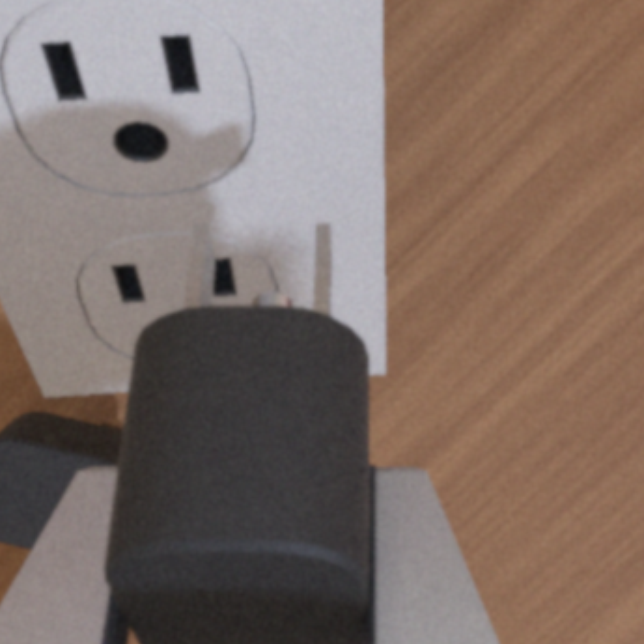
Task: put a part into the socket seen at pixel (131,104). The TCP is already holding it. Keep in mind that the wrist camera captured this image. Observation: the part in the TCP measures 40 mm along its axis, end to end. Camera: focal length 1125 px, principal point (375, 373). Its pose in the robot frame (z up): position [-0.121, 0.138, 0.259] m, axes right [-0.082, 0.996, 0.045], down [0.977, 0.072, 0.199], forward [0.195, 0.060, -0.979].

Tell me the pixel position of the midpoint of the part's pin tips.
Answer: (268, 269)
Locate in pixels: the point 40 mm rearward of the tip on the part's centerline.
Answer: (245, 619)
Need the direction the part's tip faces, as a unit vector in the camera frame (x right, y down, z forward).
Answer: [0.00, -0.84, 0.54]
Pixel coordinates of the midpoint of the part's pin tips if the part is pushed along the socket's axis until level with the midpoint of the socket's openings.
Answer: (265, 146)
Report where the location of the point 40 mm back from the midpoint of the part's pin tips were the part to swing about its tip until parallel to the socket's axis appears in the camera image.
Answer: (277, 611)
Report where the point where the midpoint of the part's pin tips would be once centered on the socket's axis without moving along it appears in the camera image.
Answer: (122, 230)
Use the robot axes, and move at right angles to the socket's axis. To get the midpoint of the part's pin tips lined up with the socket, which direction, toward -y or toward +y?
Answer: -y
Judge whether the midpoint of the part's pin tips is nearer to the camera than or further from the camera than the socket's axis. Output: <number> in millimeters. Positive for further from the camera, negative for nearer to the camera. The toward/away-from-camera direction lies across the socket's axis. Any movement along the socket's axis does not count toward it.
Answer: 5.4
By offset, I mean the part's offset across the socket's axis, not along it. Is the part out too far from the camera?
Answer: Yes
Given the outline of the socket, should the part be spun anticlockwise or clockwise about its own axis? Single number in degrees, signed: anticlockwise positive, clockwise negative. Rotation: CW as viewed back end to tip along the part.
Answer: 1
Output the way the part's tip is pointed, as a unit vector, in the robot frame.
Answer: [-0.72, -0.03, -0.70]
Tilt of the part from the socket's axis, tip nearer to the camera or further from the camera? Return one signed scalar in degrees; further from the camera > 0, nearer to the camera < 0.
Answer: -3
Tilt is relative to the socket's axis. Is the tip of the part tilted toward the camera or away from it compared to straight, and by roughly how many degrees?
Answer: Toward the camera, 3°
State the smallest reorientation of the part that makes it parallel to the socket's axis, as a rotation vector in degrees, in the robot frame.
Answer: [-3, -3, 3]
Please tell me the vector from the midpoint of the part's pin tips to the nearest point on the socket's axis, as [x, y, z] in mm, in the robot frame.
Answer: [-3.5, -15.1, 5.3]
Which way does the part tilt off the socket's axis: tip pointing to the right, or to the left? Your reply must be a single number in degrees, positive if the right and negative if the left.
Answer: 4
